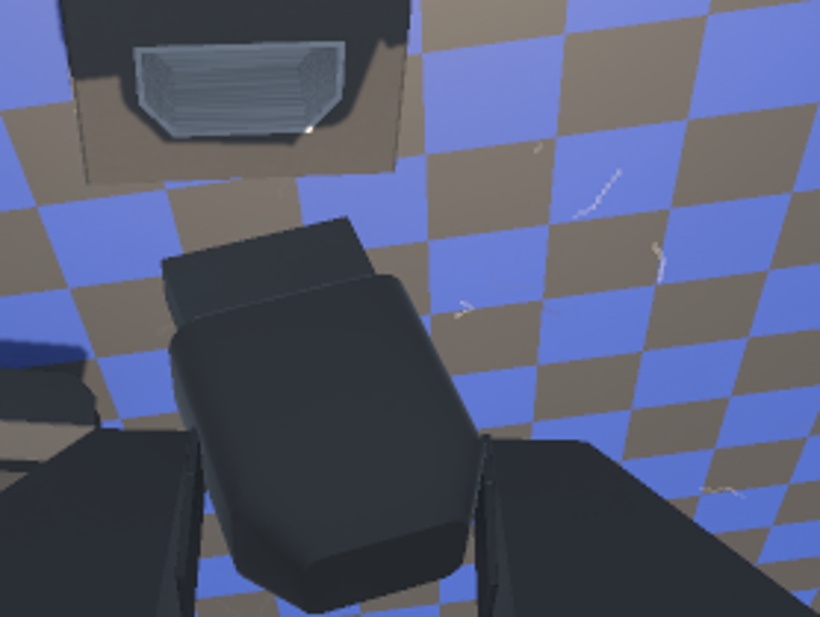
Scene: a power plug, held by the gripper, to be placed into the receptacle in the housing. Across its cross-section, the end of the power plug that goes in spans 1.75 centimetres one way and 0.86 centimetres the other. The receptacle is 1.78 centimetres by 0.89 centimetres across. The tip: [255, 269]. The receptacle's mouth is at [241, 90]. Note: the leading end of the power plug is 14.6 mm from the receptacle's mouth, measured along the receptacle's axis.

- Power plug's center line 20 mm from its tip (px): [326, 432]
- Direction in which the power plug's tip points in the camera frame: [-0.33, -0.78, 0.53]
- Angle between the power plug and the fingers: 20°
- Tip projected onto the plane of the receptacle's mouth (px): [244, 163]
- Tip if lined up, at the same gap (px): [252, 197]
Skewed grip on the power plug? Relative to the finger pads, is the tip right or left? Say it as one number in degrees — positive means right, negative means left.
-20
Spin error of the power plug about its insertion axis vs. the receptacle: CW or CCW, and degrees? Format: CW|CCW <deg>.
CCW 2
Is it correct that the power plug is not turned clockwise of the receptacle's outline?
Yes
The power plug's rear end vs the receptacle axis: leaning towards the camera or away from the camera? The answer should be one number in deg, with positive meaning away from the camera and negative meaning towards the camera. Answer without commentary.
1
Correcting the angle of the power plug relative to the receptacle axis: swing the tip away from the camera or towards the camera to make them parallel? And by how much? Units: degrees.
1° away
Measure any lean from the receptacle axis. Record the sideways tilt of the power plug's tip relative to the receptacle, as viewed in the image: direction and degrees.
Left, 13°
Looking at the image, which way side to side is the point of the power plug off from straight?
Left
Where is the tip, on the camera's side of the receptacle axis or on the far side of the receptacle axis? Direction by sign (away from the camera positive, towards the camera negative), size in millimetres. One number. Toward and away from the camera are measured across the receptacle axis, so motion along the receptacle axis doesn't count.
8.7
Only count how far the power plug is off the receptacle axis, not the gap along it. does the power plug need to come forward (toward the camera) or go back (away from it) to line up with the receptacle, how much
forward, 8.7 mm
